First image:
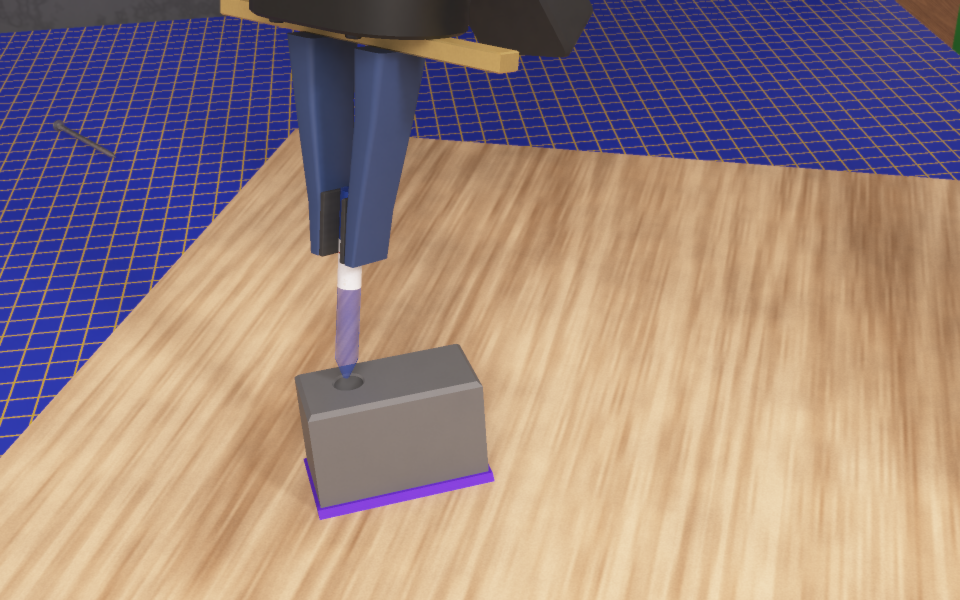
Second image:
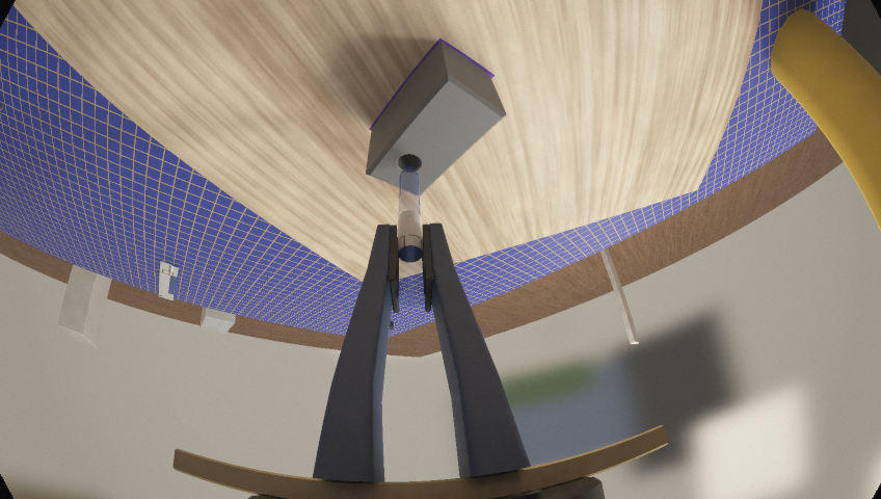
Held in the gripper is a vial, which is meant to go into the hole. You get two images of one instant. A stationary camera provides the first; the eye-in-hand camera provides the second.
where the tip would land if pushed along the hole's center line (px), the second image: [408, 164]
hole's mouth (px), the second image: [409, 163]
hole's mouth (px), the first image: [348, 381]
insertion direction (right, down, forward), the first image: [0.06, 0.88, 0.48]
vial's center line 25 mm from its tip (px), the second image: [409, 203]
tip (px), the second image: [408, 168]
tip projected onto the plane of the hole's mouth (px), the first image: [346, 382]
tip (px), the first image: [346, 377]

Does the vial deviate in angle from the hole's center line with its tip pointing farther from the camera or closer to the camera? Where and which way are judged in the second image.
farther
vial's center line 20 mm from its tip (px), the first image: [347, 323]
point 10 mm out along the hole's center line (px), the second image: [409, 179]

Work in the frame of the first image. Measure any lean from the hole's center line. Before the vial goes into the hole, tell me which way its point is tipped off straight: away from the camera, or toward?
Toward

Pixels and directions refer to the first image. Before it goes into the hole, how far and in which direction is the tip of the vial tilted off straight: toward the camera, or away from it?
7.2° toward the camera
